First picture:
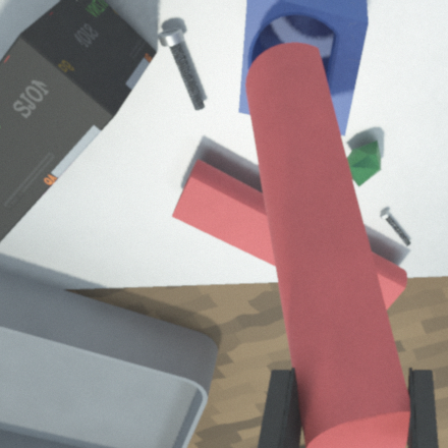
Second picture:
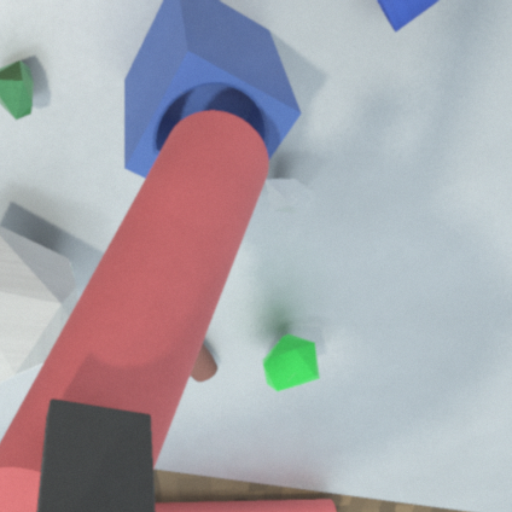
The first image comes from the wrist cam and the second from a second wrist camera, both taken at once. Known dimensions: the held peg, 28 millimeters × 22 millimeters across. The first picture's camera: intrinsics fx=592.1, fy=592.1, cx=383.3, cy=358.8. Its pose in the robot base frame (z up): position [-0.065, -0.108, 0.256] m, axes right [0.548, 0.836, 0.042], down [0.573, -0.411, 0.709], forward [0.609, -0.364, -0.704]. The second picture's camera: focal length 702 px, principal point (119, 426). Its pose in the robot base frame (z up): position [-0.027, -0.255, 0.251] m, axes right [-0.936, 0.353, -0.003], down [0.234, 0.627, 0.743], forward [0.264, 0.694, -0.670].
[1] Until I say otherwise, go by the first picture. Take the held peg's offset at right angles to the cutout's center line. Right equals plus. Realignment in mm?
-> 1.1 mm
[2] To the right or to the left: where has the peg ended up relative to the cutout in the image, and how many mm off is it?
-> To the left, 1.1 mm
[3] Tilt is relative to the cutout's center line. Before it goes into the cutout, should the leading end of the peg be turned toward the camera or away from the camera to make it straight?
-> away
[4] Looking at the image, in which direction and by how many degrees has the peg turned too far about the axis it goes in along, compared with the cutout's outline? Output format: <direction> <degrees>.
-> counterclockwise 14
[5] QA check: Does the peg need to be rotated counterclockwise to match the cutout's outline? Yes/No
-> No
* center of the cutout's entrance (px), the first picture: (300, 70)
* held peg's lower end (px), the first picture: (293, 86)
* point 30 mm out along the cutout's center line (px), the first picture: (294, 109)
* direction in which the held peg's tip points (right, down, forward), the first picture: [-0.22, -0.87, 0.44]
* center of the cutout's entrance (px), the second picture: (210, 141)
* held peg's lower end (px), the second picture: (215, 161)
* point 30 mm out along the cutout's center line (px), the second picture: (220, 198)
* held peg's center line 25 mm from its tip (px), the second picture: (189, 218)
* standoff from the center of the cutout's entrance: 13.4 mm
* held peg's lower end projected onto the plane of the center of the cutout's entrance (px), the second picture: (211, 137)
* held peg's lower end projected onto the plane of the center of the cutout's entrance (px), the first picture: (296, 70)
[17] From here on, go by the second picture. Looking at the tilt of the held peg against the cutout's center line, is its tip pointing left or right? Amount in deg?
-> 20° right
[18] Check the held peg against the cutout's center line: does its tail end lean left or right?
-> left
